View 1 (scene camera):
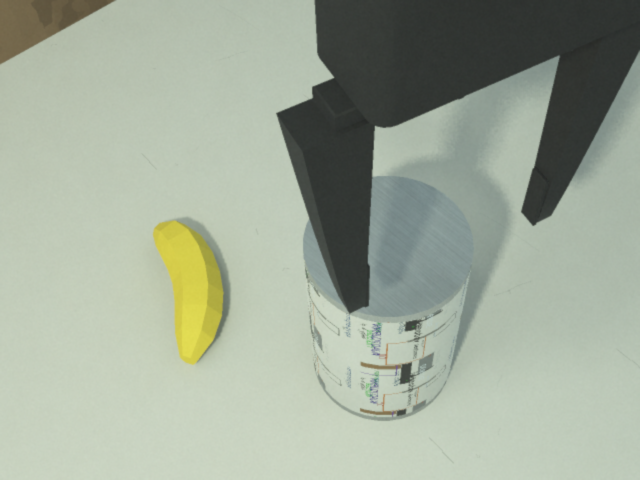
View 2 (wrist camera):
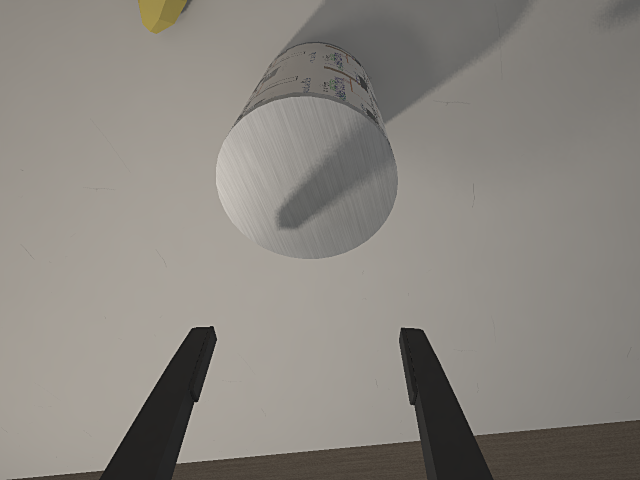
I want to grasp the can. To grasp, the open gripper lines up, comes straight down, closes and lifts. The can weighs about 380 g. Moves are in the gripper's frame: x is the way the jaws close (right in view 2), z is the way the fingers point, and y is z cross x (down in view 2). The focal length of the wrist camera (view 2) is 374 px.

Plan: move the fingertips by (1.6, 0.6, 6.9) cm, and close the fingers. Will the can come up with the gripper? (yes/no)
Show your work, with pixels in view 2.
Open fingertips: (279, 238) and (410, 238)
Their height above the table: 8.2 cm
Way in: clear.
Between the pads: nothing. They close 0.5 cm to the side of it.
Answer: no
